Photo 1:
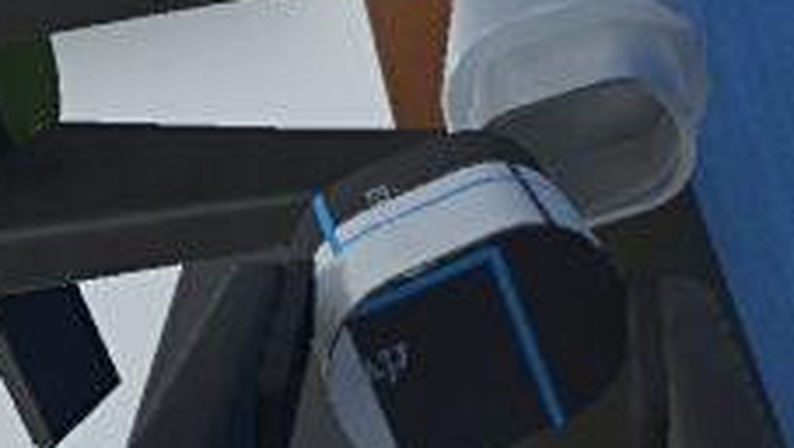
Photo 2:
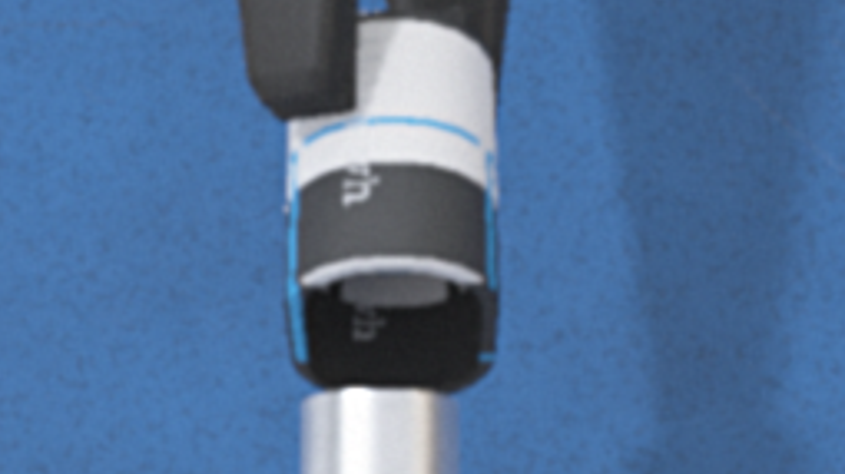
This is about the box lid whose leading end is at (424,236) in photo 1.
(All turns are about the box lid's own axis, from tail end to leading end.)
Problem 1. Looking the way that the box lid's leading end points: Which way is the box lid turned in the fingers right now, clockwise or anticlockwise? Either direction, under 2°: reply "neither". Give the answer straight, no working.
anticlockwise

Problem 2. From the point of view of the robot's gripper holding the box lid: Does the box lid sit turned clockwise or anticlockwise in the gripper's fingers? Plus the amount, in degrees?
21.8° anticlockwise

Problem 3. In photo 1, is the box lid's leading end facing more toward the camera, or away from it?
away

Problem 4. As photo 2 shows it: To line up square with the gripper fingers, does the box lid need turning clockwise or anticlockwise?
anticlockwise

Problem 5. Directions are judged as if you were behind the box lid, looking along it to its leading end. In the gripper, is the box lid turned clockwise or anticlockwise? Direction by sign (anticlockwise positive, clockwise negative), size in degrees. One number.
21.8
